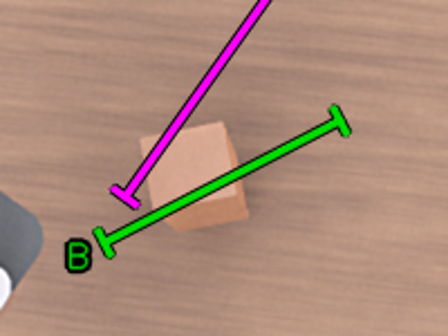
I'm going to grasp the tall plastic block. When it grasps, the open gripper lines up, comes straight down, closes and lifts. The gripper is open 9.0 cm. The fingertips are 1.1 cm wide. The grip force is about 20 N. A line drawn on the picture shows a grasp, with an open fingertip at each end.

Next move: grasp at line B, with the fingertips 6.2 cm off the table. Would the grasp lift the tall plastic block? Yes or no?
Yes
